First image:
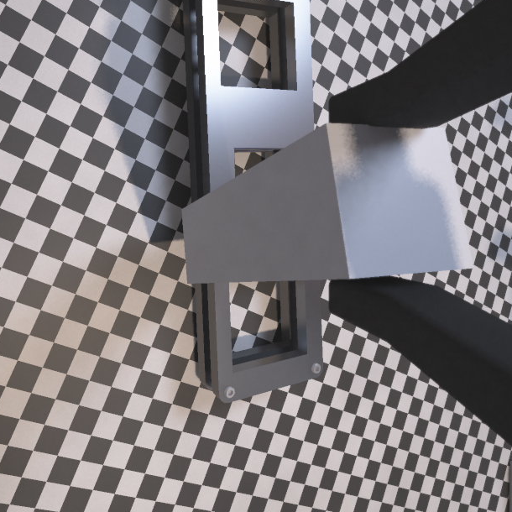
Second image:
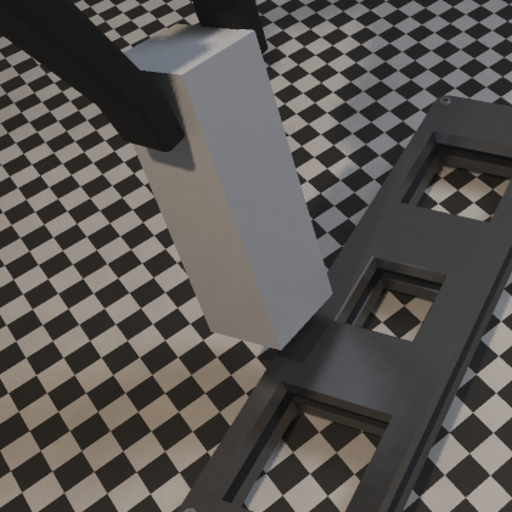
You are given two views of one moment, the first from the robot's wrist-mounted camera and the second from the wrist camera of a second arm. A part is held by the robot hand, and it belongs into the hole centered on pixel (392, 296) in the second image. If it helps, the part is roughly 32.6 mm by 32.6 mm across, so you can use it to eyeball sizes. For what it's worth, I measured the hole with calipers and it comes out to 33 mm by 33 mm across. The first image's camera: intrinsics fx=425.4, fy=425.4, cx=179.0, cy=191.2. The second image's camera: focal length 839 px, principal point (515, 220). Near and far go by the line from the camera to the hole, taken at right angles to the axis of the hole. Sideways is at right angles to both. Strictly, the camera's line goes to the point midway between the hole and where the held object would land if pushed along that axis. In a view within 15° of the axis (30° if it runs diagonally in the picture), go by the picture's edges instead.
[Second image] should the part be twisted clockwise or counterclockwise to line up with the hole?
counterclockwise
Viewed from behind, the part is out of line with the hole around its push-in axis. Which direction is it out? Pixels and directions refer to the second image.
Clockwise
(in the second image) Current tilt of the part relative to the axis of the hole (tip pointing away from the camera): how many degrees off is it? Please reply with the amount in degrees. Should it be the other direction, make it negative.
-13
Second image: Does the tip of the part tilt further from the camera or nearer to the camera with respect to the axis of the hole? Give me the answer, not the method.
Nearer
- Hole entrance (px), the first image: (264, 181)
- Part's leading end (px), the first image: (218, 244)
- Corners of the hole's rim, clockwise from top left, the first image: (235, 149), (289, 148), (291, 211), (237, 216)
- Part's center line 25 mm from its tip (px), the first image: (242, 238)
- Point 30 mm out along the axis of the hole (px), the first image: (304, 179)
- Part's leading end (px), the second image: (272, 312)
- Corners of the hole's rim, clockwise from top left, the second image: (373, 256), (446, 274), (412, 340), (335, 319)
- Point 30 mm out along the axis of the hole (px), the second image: (376, 248)
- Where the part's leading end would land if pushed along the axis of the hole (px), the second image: (282, 330)
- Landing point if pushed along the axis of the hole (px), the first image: (206, 241)
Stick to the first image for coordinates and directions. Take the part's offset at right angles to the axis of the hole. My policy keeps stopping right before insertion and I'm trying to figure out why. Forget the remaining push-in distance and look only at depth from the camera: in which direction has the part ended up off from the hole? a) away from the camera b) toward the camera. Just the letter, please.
b
